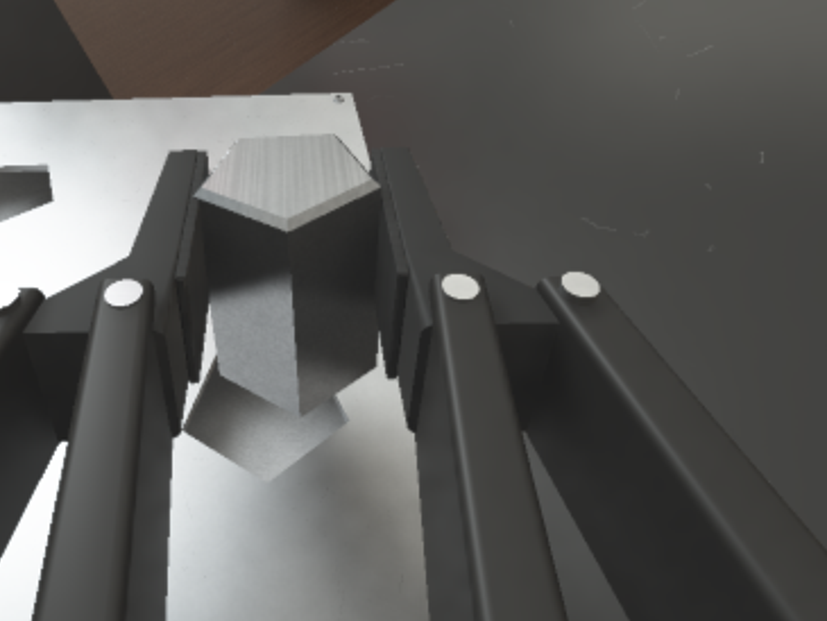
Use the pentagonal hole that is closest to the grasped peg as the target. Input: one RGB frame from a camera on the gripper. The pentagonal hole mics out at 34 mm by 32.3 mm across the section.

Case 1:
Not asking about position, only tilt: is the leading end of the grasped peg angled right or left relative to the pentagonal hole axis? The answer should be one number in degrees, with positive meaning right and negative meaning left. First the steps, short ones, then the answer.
Leading end at [298, 356]
30 mm back along its center line: [290, 228]
If it were straight, that would be at [298, 235]
The difference has a component of 7.5 px left
At about 5.96 px/mm, that's 7.5 / 5.96 = 1.3 mm
Its rear end leans asin(1.3 / 30) = 2° that way, so its leading end points right
Answer: 2

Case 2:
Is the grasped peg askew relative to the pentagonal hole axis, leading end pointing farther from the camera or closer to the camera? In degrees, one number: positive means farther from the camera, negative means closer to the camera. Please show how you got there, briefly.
If it were straight, the grasped peg would be seen about 40° from end-on
It's seen about 44° from end-on
Its rear end leans 44 - 40 = 4° farther from the camera, so its leading end points closer to the camera
Answer: -4

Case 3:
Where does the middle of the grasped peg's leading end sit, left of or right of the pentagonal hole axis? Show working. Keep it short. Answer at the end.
Leading end at [298, 356], pentagonal hole at [265, 402]
Gap along the axis ≈ 17.0 mm
Pushed straight in, it lands at [298, 411]
Its miss has a component of 32.9 px right
Scale that way ≈ 4.83 px/mm
Offset = 32.9 / 4.83 = 6.8 mm
Answer: right
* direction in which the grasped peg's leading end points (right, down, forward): [0.04, 0.86, 0.52]
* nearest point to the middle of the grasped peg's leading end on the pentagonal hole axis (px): [262, 347]
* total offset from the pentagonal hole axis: 7.2 mm
